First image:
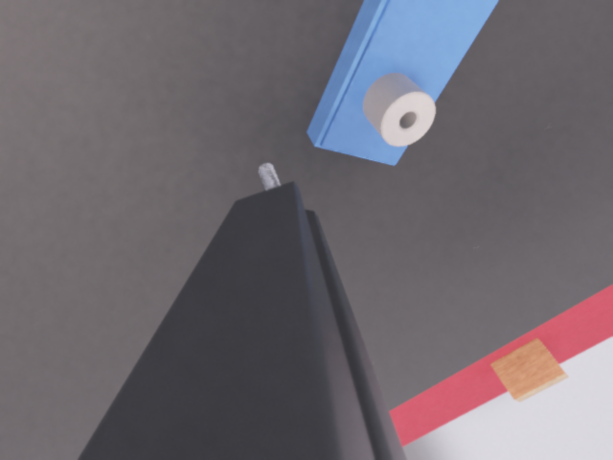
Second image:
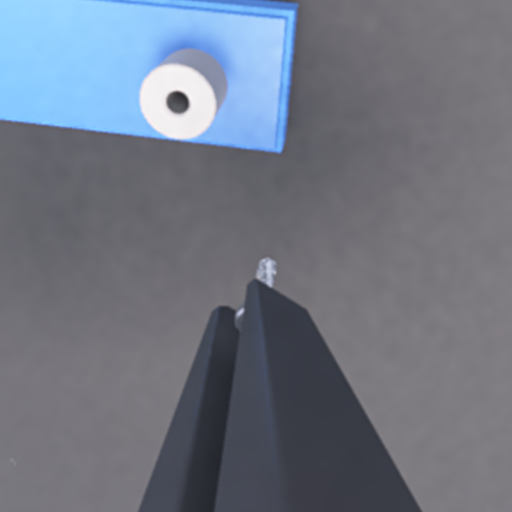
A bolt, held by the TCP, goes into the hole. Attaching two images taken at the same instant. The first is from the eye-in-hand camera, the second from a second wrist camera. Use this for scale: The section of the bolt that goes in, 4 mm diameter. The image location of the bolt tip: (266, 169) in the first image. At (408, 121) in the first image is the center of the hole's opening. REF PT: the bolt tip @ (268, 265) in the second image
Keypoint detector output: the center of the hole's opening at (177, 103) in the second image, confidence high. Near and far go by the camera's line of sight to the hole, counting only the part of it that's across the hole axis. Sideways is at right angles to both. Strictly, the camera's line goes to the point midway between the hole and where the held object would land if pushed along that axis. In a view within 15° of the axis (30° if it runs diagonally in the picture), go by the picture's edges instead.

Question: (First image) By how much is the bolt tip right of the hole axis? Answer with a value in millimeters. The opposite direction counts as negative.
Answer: -37.0

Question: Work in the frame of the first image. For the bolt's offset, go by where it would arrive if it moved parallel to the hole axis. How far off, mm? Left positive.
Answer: 37.0 mm
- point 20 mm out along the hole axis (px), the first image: (449, 162)
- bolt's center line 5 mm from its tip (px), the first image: (270, 180)
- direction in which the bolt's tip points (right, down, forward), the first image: [-0.27, -0.68, 0.68]
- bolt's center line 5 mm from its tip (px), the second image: (264, 278)
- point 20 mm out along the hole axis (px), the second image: (146, 140)
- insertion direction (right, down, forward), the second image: [0.13, -0.46, 0.88]
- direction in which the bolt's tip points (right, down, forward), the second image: [0.13, -0.46, 0.88]
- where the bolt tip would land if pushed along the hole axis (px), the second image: (269, 259)
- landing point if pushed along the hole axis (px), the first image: (264, 163)

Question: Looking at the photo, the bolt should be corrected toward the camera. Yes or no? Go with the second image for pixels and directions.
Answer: Yes

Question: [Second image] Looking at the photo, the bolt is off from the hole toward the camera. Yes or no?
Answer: No
